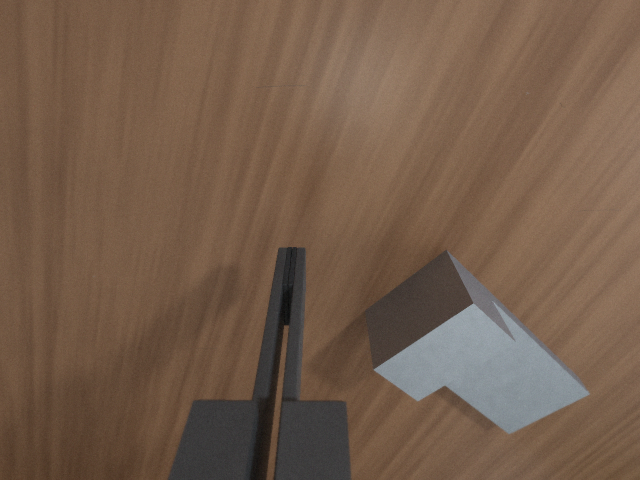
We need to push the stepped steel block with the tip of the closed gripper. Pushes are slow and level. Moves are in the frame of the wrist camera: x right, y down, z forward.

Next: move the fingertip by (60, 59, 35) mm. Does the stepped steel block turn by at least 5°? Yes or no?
Yes

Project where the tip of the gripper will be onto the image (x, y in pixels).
(423, 384)

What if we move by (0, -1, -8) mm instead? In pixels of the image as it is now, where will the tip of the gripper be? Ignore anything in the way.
(291, 264)

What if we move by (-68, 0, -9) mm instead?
(102, 267)
